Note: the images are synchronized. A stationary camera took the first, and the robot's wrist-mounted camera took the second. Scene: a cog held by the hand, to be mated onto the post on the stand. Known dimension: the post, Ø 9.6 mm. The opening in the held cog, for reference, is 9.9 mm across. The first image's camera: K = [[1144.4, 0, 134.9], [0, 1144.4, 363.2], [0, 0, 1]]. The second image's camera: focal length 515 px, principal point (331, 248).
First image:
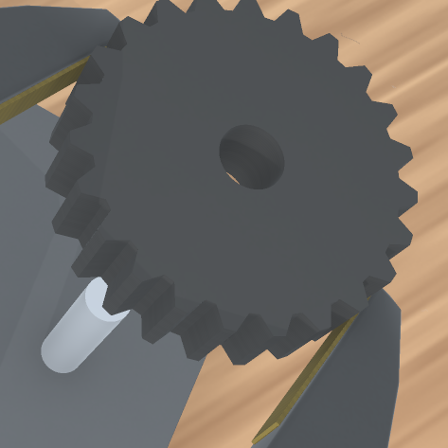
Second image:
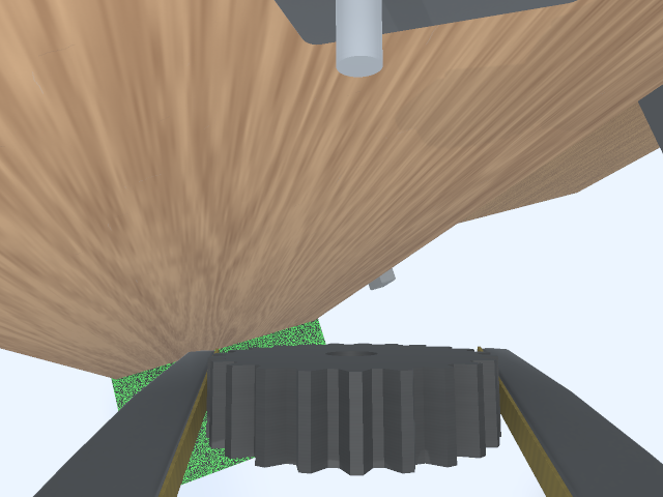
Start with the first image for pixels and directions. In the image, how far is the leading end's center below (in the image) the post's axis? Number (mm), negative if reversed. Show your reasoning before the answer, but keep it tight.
Leading end at (215, 197), post at (108, 298)
Gap along the axis ≈ 58.1 mm
Pushed straight on, it lands at (103, 321)
Its miss has a component of 23.8 px toward the bottom of the picture
Scale that way ≈ 4.8 px/mm
Offset = 23.8 / 4.8 = 5.0 mm
Answer: 5.0

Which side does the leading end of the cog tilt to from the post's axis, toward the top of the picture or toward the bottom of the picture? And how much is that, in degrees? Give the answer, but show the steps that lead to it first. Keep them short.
Leading end at (215, 197)
10 mm back along its center line: (241, 168)
If it were straight, that would be at (241, 168)
The difference has a component of 0.0 px toward the top of the picture
At about 6.4 px/mm, that's 0.0 / 6.4 = 0.0 mm
Its back end leans asin(0.0 / 10) = 0° that way
Answer: 0°
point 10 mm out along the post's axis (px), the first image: (124, 280)
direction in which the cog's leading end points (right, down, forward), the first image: [-0.31, 0.29, 0.91]
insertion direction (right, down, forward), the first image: [-0.31, 0.29, 0.91]
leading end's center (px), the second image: (351, 353)
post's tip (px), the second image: (359, 66)
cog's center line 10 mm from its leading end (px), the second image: (352, 408)
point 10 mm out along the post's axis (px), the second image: (360, 113)
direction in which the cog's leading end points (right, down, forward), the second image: [-0.01, -0.99, 0.11]
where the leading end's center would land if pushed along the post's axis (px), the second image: (348, 56)
